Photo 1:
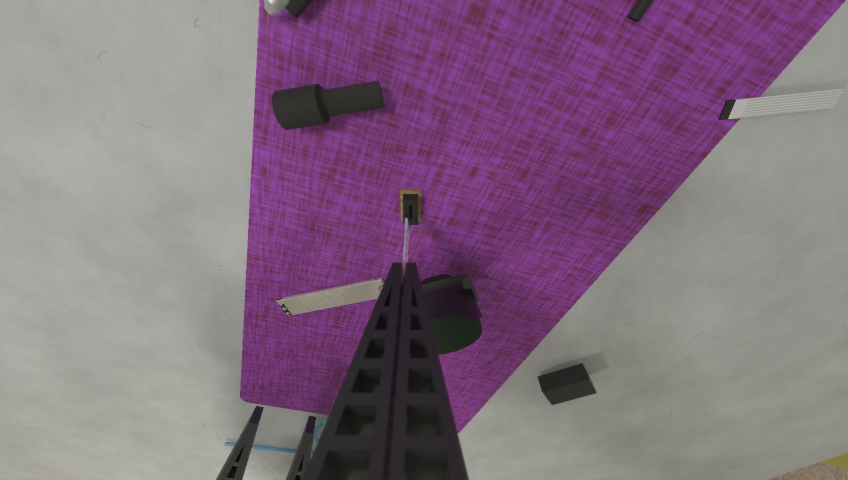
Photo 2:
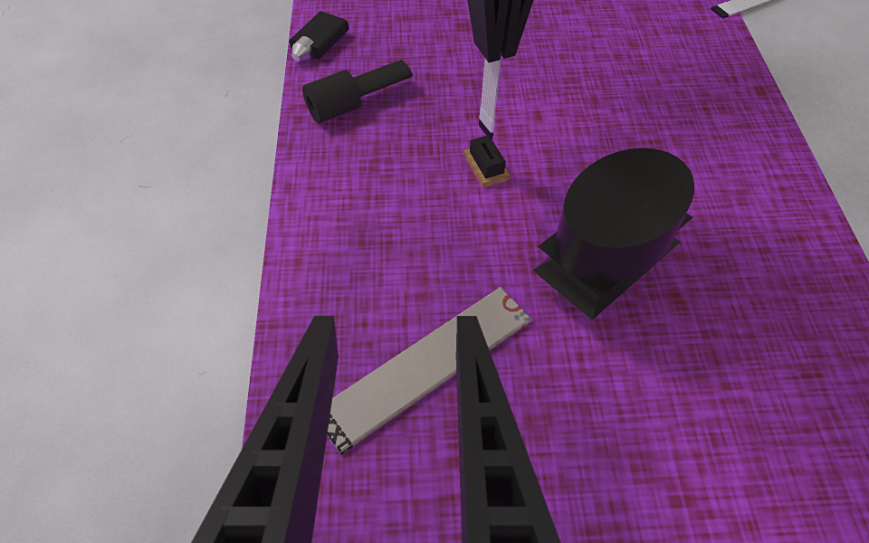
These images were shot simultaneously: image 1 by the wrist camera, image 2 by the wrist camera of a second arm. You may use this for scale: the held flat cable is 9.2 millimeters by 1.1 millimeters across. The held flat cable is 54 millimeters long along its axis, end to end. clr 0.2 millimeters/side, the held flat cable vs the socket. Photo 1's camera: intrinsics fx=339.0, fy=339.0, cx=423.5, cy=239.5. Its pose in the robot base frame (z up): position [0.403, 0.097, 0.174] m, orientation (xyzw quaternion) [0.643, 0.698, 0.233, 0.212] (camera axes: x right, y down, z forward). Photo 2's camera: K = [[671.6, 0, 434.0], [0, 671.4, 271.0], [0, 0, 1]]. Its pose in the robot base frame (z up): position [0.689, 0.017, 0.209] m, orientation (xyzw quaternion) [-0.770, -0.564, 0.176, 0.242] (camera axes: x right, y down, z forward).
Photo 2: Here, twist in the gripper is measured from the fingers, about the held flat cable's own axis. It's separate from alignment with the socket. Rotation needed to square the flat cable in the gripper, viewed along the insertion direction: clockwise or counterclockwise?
Clockwise
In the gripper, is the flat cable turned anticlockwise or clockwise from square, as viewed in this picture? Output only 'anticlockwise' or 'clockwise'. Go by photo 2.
anticlockwise
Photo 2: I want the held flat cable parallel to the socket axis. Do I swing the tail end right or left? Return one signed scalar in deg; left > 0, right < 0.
0
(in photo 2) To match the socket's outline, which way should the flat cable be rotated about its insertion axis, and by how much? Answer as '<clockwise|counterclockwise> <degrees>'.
clockwise 7
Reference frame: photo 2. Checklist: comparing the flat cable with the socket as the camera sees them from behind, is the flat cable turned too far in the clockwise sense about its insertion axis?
No
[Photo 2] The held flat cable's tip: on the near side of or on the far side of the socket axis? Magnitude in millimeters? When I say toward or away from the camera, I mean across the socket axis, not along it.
Far side, 0.3 mm
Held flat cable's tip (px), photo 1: (407,220)
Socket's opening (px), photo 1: (410,212)
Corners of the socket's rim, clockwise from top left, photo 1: (409,205), (411,205), (411,219), (409,219)
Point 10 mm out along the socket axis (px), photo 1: (410,222)
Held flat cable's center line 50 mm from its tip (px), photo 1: (403,287)
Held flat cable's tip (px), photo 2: (485,132)
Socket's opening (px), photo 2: (487,150)
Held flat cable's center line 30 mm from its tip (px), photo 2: (491,72)
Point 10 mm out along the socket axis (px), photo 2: (489,132)
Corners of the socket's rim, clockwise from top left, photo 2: (481,143), (484,142), (494,158), (490,159)
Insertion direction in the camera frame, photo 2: [0.00, 0.57, 0.82]
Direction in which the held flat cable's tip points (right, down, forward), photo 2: [-0.01, 0.56, 0.83]
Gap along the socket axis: 9.7 mm
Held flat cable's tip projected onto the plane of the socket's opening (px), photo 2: (484,149)
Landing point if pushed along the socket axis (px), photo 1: (408,211)
